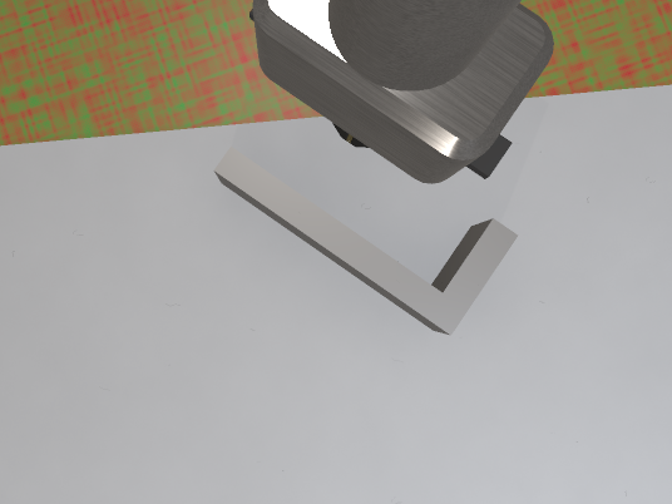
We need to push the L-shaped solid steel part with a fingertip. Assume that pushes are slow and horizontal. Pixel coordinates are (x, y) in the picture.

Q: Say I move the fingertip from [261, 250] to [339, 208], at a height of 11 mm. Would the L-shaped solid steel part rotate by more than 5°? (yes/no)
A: yes
